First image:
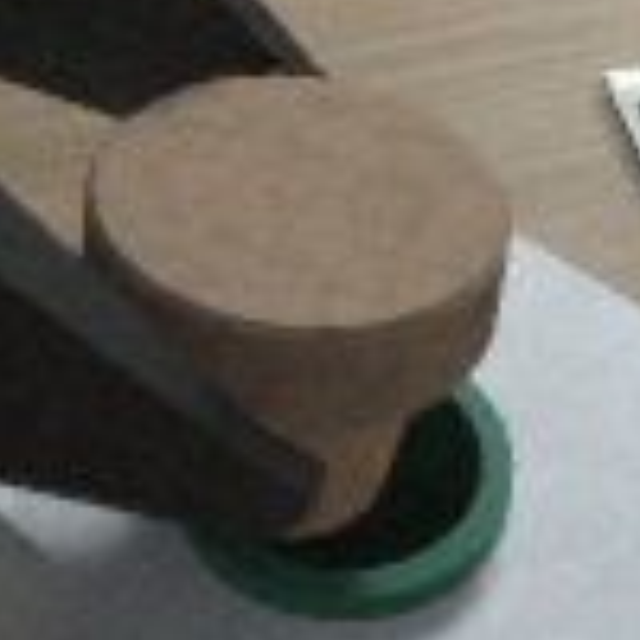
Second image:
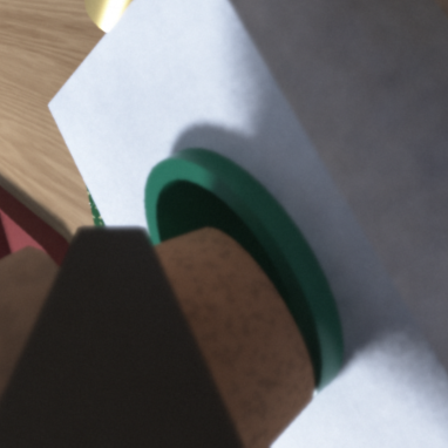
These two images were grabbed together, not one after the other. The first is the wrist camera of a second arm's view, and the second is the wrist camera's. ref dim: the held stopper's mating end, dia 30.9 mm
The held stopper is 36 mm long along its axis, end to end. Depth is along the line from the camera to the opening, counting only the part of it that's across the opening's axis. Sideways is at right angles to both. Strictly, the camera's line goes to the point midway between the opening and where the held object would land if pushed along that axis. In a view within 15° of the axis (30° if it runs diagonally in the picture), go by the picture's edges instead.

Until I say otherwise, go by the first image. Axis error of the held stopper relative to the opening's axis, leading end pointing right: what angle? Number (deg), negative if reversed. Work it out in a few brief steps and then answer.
Leading end at [272, 451]
30 mm back along its center line: [293, 238]
If it were straight, that would be at [266, 250]
The difference has a component of 26.7 px right
At about 9.82 px/mm, that's 26.7 / 9.82 = 2.7 mm
Its tail end leans asin(2.7 / 30) = 5° that way, so its leading end points left
Answer: -5
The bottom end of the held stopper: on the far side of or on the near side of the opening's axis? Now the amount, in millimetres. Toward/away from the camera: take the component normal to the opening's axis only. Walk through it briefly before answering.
The first image: leading end at [272, 451], opening at [340, 455]
The second image: leading end at [248, 313], opening at [219, 277]
Let g be the gap along the axis, d the offset away from the first image's camera, and s the offset to the right in the first image
s ≈ -7.5 mm
In the first image it looks 0.3 mm out along the axis: 0.66 g + 0.75 d + 0.02 s = 0.3
In the second image it looks -0.7 mm out along the axis: 0.9 g + 0.37 d + 0.24 s = -0.7
Solving: g = 1.5 mm, d = -0.7 mm
Answer: Near side, 0.7 mm
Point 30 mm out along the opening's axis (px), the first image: [340, 255]
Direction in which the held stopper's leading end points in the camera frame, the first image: [-0.05, 0.85, 0.53]
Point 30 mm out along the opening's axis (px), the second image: [43, 394]
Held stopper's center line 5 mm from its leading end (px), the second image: [219, 332]
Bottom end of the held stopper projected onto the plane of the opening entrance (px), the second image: [256, 307]
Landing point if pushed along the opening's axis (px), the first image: [272, 460]
